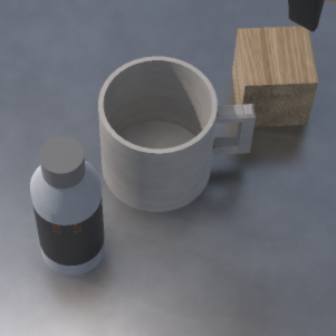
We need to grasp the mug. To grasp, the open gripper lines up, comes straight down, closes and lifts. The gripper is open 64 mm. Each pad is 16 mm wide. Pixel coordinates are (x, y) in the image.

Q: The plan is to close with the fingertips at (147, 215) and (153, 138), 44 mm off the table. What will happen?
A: It's held firmly, and lifts cleanly.
